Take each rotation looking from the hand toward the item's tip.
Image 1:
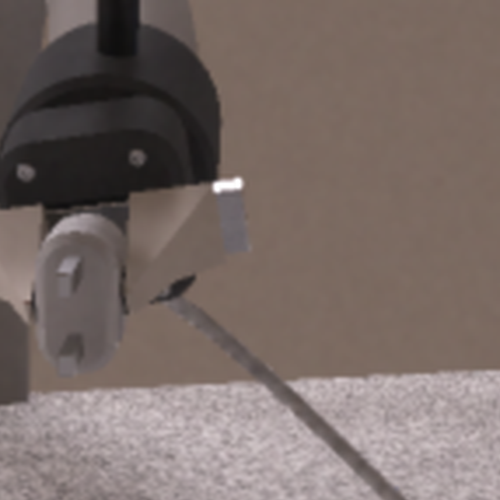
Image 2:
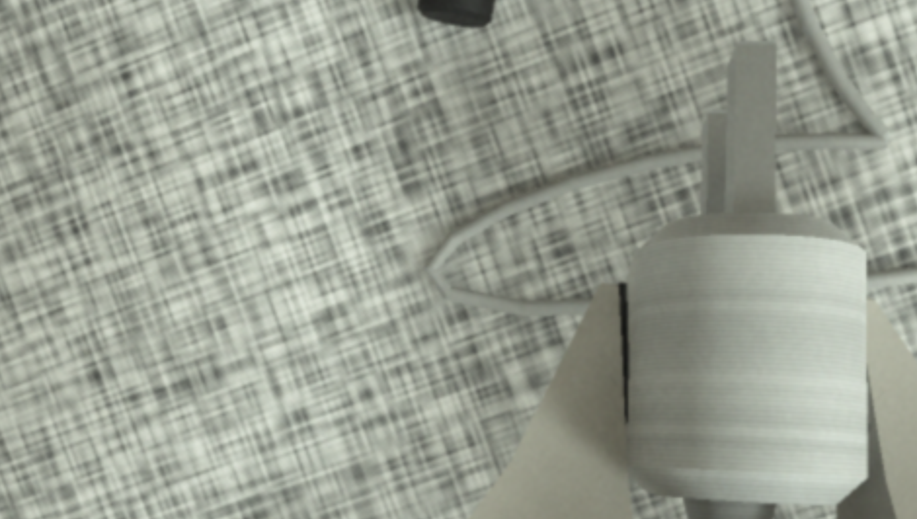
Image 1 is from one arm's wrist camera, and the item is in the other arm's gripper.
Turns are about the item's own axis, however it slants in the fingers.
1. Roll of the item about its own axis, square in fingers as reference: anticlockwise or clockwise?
anticlockwise
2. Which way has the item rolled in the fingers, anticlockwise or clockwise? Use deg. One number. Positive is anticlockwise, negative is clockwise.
9
